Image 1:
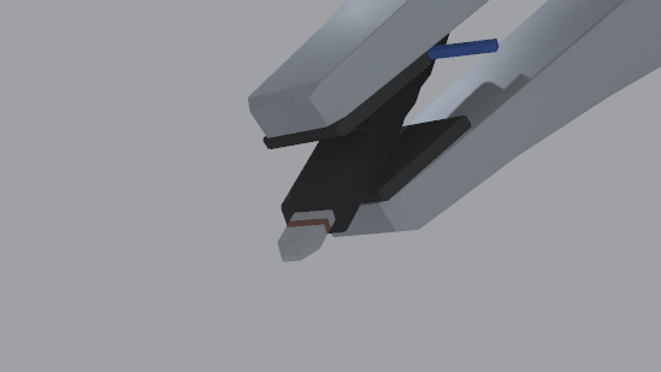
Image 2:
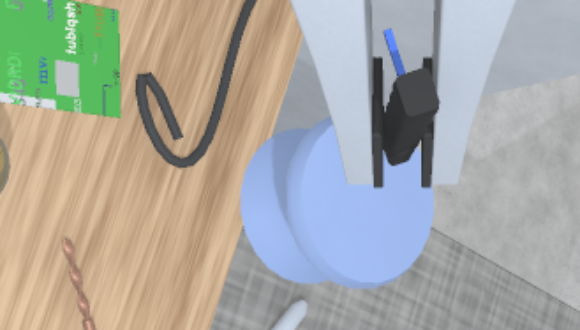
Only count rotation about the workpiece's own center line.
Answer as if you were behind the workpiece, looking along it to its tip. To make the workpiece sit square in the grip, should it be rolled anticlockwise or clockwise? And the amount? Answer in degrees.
Clockwise, 19°
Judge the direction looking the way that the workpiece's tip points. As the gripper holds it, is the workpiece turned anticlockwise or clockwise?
Anticlockwise
